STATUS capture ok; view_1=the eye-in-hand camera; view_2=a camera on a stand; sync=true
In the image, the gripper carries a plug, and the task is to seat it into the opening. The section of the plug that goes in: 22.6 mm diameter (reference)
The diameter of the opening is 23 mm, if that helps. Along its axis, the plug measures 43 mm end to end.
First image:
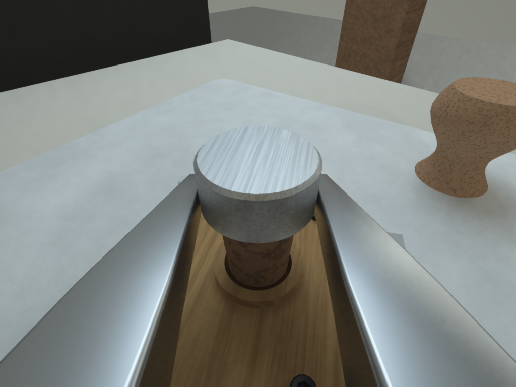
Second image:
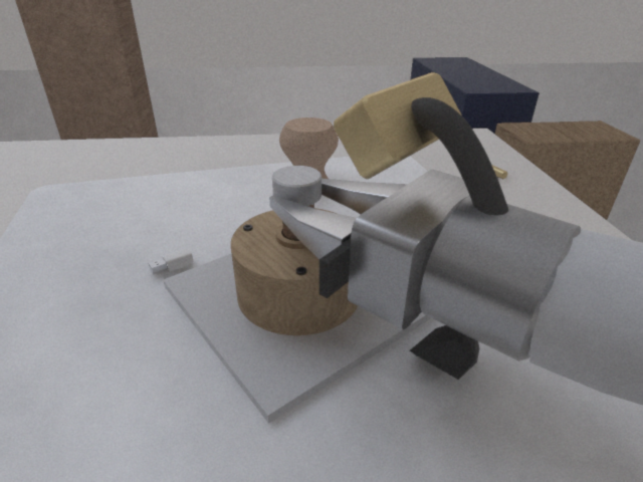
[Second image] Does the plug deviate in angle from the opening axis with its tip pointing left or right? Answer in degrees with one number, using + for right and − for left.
0.0
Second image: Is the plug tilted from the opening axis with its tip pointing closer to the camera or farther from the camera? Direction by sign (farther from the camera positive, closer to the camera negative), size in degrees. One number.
+0.1
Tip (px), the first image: (258, 260)
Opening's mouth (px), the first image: (258, 260)
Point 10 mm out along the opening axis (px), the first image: (258, 240)
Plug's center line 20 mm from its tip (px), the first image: (258, 219)
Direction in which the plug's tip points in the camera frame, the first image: [0.00, 0.76, 0.65]
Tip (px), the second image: (298, 231)
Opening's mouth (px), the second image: (298, 231)
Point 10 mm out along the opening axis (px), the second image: (297, 219)
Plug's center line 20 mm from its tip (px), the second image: (297, 206)
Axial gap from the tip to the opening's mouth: 0 mm
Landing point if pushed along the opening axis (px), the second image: (298, 231)
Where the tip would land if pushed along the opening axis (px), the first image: (258, 260)
